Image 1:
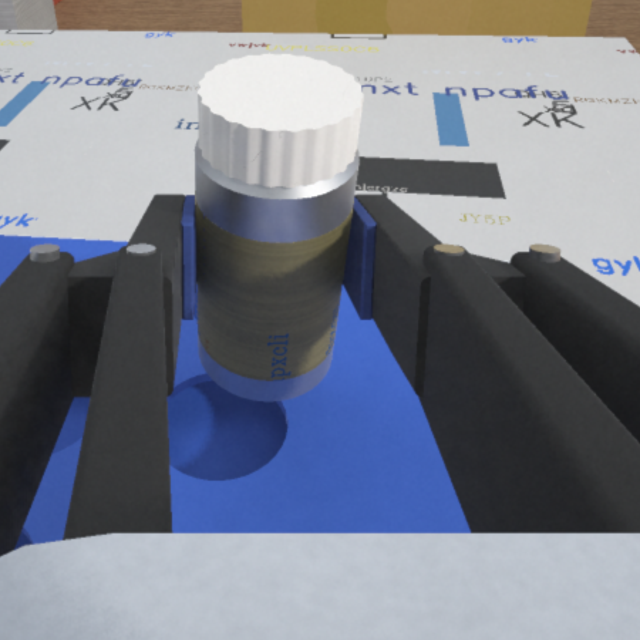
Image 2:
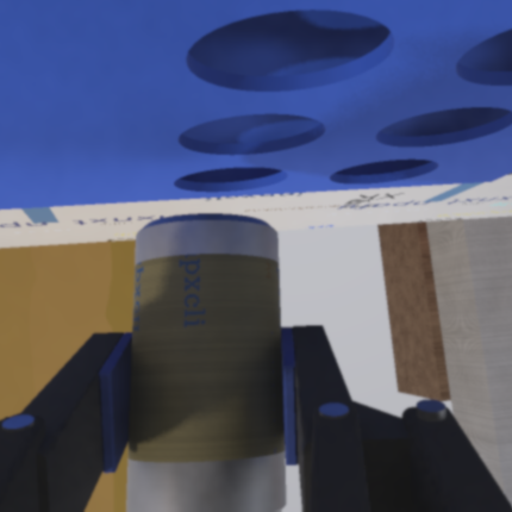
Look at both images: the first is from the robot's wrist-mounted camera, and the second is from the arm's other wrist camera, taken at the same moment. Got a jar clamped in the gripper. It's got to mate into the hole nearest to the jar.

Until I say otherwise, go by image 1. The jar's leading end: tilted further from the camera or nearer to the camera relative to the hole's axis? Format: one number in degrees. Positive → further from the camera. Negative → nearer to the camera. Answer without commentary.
5
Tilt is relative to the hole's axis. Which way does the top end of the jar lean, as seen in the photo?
Right
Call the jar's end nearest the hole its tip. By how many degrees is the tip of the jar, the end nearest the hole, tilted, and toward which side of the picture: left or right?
3° to the left
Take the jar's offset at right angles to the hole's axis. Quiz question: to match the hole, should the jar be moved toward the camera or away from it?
Toward it
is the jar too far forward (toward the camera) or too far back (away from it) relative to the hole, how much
too far back, 3.4 mm
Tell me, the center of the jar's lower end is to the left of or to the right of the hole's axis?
right
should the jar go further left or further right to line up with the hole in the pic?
further left
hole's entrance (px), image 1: [219, 421]
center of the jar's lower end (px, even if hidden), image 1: [264, 351]
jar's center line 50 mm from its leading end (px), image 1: [274, 188]
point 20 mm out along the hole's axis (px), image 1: [215, 365]
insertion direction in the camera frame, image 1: [0.06, 0.87, 0.49]
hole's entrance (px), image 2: [252, 136]
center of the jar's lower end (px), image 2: [207, 227]
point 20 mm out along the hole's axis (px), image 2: [259, 219]
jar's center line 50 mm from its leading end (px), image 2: [207, 457]
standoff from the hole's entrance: 20.5 mm
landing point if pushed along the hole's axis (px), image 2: [202, 144]
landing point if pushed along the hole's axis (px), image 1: [266, 409]
